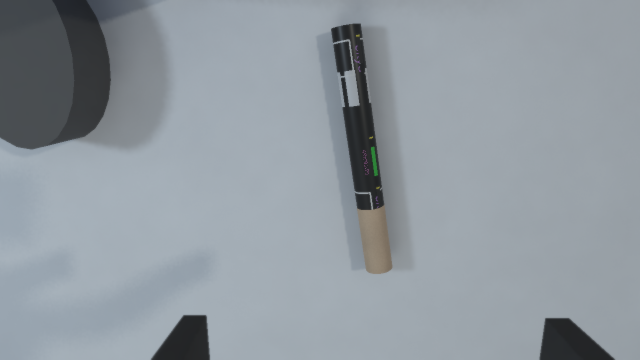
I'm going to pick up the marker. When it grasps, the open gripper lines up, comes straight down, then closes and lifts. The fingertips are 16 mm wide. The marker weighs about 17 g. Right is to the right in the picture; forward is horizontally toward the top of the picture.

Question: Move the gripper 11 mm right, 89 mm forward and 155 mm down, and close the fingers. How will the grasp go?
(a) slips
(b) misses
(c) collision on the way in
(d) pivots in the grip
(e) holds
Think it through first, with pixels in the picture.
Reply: Open fingertips: (300, 19) and (440, 18)
Their height above the table: 3 mm
Way in: clear.
The fingers overlap it by 13 mm from their tips.
Width at the pads: 15 mm
Once gripped, the pads press on it head-on.
Weight: about 17 g
Center of mass: (363, 156), 69 mm horizontally from the middle of where it's gripped
The pads can hold that.
Answer: e

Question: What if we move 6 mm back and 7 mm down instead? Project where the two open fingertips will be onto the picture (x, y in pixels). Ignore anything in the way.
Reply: (218, 347) and (522, 350)

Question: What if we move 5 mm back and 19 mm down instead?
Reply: (229, 317) and (504, 319)

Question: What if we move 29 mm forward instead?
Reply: (200, 225) and (558, 226)

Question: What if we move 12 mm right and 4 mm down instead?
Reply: (262, 337) and (584, 340)
